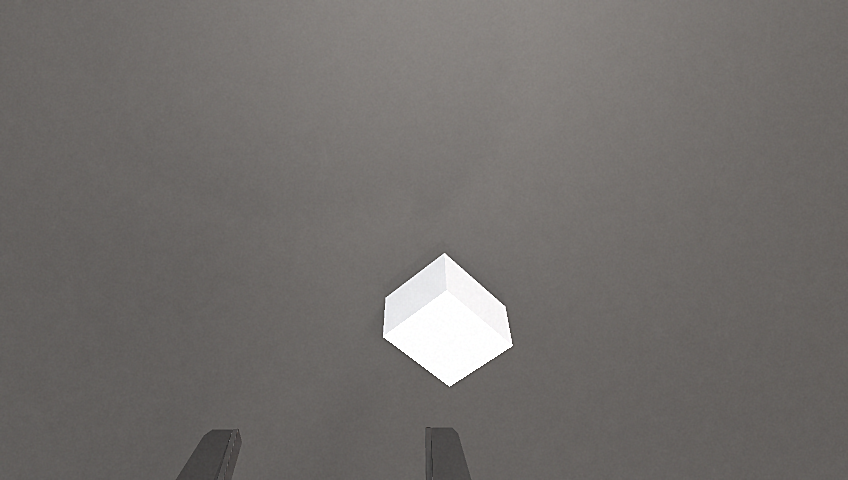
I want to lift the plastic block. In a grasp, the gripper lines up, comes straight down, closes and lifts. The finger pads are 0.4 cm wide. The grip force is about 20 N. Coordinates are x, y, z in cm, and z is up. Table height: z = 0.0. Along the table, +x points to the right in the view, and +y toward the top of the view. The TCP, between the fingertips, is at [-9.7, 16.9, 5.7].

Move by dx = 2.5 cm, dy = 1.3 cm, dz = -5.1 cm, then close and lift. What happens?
The fingers miss it, and close on air.

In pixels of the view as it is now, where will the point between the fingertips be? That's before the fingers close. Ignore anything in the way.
[449, 233]
